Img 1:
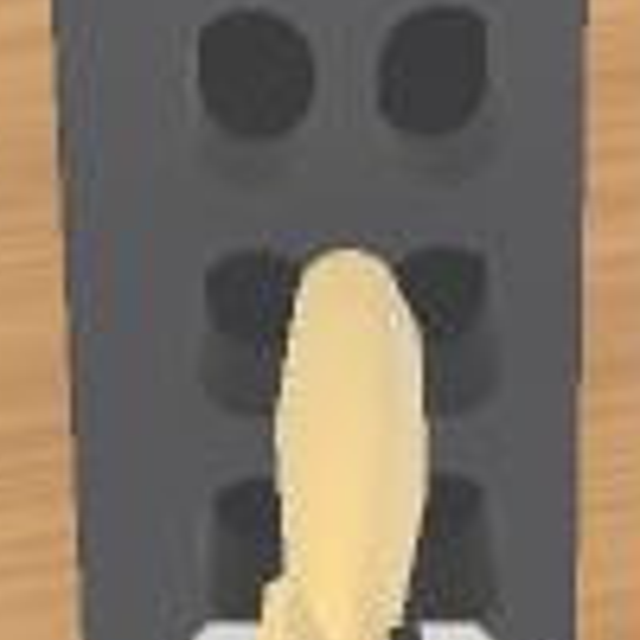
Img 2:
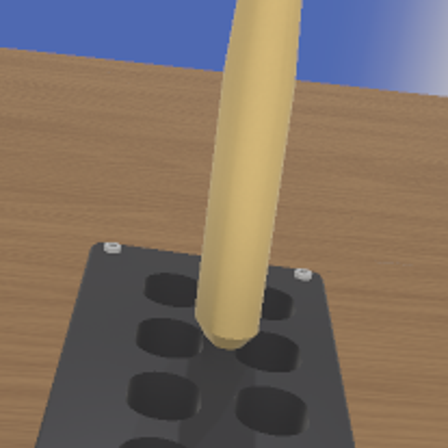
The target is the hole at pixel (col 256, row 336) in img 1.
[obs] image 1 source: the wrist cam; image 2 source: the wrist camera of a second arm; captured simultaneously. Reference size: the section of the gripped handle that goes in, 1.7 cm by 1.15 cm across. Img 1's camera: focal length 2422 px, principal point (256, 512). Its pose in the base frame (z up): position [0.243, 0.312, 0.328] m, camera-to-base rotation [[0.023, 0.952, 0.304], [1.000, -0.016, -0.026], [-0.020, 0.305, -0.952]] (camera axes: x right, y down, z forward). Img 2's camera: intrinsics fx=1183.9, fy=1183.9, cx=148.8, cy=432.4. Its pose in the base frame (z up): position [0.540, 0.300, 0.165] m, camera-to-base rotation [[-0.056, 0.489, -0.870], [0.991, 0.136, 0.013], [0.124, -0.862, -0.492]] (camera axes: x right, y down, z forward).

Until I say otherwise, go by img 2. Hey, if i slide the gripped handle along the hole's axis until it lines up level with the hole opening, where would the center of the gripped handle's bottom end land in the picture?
(223, 340)

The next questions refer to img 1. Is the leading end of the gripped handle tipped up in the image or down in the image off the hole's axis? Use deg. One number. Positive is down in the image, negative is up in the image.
-1

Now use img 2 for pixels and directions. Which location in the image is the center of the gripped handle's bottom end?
(223, 338)

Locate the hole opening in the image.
(169, 337)

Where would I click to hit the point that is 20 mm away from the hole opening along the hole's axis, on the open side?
(181, 250)

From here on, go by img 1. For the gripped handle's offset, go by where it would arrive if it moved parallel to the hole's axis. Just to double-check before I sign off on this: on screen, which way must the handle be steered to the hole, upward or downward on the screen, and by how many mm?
Downward, 2.8 mm

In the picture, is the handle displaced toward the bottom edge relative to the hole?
No

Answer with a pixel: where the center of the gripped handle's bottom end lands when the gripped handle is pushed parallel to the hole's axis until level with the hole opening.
(359, 313)

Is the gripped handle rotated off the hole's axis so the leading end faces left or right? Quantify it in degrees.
right, 2 degrees

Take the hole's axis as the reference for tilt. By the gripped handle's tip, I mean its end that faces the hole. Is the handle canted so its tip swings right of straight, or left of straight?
Right

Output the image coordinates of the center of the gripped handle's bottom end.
(359, 313)

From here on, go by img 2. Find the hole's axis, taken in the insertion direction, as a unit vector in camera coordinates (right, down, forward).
[-0.12, 0.86, 0.49]

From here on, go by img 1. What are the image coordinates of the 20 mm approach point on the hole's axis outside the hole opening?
(252, 380)

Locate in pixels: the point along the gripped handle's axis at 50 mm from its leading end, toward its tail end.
(352, 438)

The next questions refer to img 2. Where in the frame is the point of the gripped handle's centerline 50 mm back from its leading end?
(254, 109)

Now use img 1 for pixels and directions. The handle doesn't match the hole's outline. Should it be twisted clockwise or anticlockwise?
clockwise

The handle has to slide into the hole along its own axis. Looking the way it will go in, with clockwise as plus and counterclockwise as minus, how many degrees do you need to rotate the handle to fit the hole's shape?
+25°

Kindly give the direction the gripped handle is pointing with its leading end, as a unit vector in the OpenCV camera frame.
[0.05, -0.31, 0.95]

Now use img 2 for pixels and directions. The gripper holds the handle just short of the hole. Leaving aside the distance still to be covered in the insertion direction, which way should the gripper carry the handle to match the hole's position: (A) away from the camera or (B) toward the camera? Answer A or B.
B

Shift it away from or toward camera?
Toward
